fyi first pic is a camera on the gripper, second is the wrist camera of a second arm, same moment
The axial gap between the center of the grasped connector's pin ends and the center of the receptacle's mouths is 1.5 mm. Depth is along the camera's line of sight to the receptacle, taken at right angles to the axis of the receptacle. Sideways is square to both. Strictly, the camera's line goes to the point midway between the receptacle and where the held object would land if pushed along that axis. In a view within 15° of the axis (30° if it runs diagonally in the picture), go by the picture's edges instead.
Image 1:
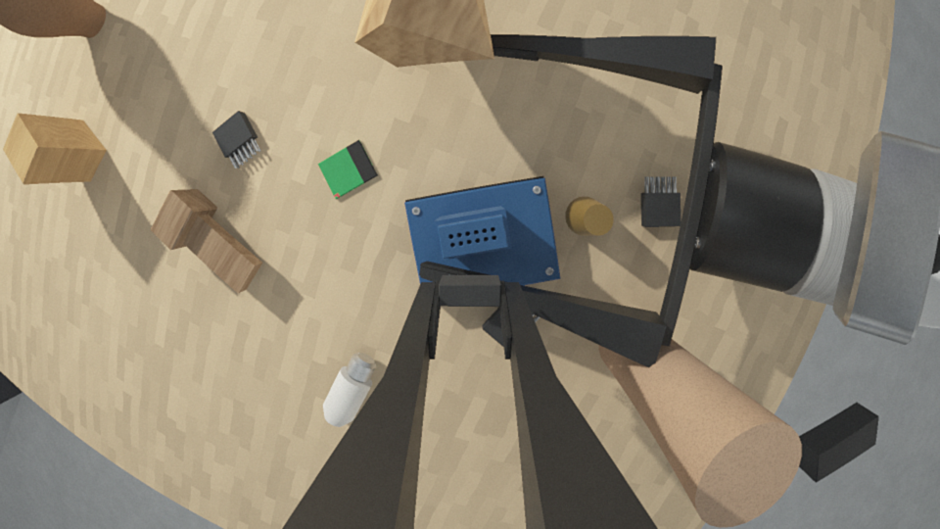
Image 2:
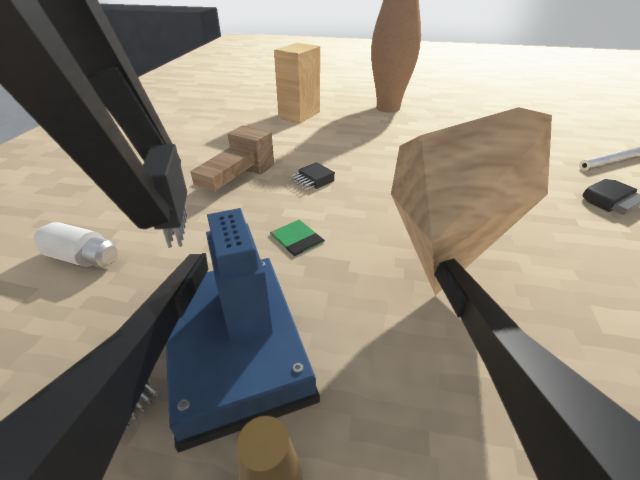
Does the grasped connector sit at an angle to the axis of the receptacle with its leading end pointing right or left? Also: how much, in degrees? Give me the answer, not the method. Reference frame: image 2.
0.7 degrees left

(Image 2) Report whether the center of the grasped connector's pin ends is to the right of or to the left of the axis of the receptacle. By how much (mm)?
17 mm left

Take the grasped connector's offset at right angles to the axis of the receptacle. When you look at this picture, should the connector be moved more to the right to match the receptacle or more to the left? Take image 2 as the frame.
right

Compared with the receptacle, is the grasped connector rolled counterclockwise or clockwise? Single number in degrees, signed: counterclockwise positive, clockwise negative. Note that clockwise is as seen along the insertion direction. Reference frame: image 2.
-10.0

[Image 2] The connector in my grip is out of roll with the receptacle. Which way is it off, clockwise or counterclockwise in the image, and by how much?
Clockwise, by 10.0°.
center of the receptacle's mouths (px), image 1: (472, 237)
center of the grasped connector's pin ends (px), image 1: (470, 280)
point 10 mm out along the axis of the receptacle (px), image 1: (472, 240)
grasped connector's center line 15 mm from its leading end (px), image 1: (470, 288)
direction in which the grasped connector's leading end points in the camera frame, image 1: [0.01, -0.15, 0.99]
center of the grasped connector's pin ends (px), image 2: (178, 230)
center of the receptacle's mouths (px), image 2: (229, 230)
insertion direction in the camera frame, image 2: [0.00, 0.78, 0.63]
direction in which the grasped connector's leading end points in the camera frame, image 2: [-0.01, 0.78, 0.63]
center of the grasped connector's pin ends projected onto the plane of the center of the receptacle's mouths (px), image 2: (179, 234)
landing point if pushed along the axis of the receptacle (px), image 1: (470, 280)
